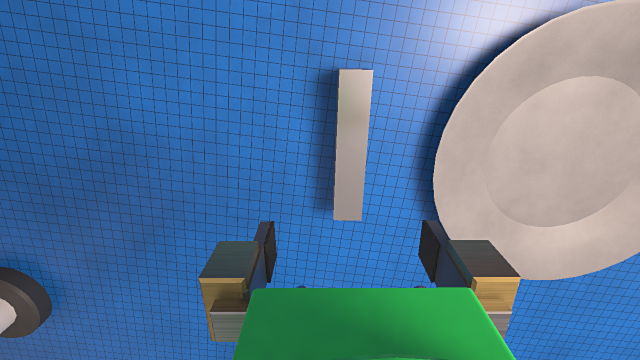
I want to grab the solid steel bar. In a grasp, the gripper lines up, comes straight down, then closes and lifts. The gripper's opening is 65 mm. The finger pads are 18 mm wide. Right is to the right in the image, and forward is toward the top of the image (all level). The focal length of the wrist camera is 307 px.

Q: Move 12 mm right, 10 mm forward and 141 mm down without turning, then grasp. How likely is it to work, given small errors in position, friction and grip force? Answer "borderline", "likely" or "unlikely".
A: likely

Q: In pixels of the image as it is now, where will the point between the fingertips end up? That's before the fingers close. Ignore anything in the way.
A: (350, 137)

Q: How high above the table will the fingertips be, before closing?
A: 18 mm

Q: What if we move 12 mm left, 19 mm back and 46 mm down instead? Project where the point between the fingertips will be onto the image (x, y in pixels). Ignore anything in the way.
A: (322, 223)

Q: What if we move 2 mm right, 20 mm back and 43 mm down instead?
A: (344, 227)

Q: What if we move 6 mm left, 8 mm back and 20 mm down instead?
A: (333, 230)

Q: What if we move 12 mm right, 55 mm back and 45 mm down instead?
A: (358, 272)
